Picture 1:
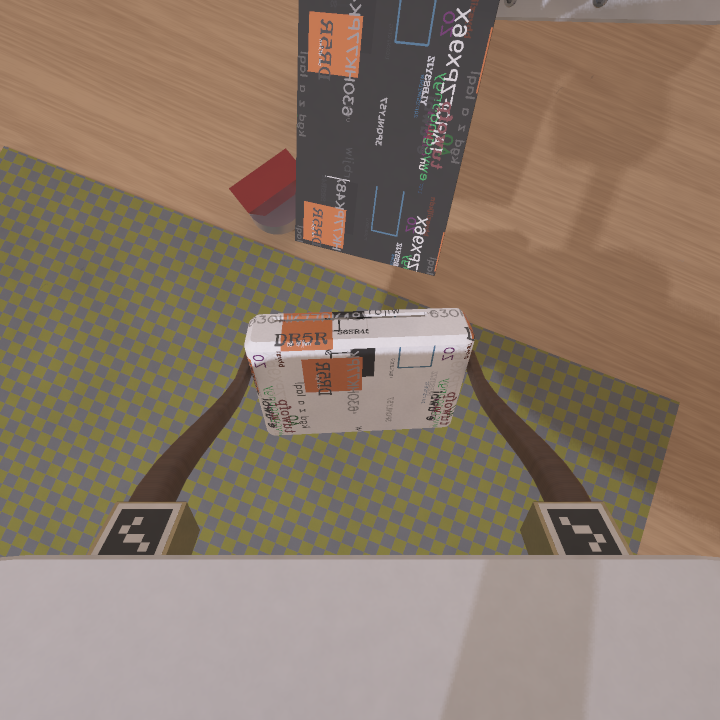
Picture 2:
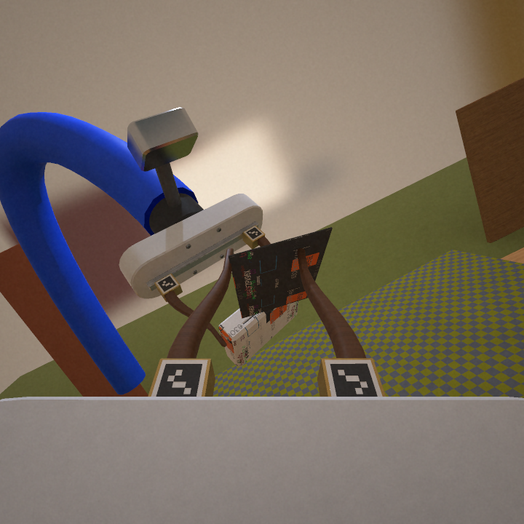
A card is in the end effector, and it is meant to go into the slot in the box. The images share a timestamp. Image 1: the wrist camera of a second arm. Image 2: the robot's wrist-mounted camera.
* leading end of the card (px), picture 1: (361,257)
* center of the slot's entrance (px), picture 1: (350,316)
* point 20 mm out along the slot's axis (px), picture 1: (349,268)
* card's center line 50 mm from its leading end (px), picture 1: (381,88)
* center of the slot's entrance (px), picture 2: (267,303)
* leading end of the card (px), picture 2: (276,307)
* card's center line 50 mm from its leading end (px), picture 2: (278,276)
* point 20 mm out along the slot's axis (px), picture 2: (267,288)
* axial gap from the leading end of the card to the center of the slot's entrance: 15.1 mm
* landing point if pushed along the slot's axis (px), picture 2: (276,317)
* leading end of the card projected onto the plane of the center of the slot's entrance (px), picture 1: (361,292)
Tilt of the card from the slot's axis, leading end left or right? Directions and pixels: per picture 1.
left
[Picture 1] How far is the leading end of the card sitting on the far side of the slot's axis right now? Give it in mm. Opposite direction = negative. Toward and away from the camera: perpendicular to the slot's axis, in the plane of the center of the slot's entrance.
15.1
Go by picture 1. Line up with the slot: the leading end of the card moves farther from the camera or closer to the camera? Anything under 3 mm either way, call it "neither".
closer
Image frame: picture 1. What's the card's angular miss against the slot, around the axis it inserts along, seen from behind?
26 degrees clockwise
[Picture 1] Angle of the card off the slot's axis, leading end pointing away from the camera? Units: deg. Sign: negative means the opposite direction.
-10
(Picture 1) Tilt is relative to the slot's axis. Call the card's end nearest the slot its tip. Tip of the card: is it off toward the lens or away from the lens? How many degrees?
Toward the lens, 10°
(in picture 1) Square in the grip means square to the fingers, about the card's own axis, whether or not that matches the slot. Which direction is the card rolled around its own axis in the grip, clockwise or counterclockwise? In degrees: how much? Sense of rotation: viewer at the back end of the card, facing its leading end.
counterclockwise, 18°
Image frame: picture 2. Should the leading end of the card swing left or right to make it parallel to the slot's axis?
right
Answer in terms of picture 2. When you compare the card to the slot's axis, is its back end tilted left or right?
right
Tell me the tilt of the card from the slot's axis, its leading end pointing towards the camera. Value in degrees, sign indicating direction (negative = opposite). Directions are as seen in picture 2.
-11
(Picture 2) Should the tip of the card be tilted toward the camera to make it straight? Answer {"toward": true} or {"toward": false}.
{"toward": true}
